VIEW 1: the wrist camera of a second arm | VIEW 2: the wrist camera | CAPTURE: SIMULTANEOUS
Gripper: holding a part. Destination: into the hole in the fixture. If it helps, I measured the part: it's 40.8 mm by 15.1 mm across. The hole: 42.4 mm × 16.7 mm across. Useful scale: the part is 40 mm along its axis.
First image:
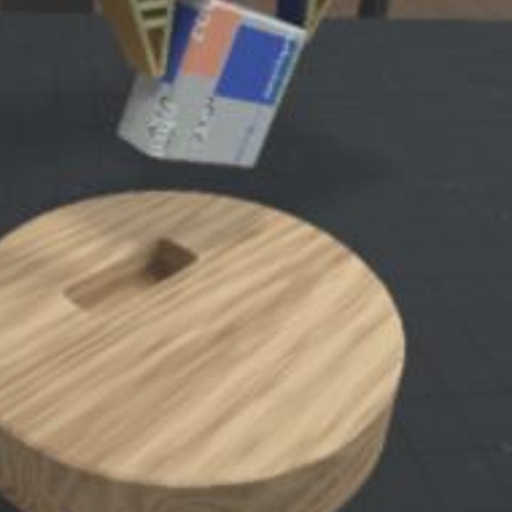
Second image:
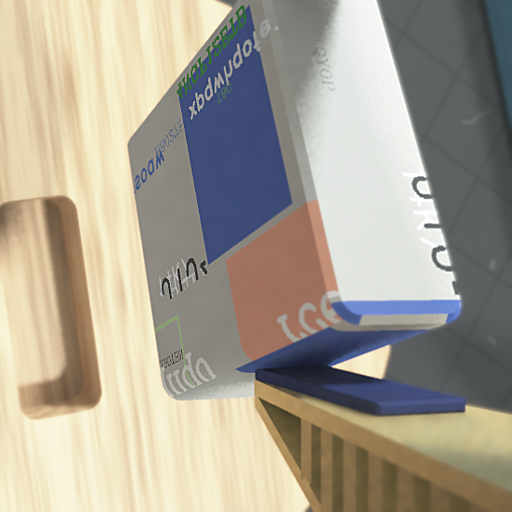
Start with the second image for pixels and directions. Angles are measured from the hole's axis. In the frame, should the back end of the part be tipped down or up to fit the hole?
down
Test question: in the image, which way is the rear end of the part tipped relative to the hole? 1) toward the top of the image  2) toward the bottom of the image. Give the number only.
1
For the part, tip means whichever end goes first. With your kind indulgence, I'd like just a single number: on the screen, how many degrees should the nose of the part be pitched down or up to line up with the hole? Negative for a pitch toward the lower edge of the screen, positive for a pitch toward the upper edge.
+20°
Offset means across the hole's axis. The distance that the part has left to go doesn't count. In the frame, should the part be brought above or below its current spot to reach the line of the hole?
Below
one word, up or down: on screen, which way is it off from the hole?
up
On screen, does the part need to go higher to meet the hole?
No
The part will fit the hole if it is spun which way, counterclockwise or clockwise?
counterclockwise
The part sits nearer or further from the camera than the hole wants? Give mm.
Further, 9 mm.
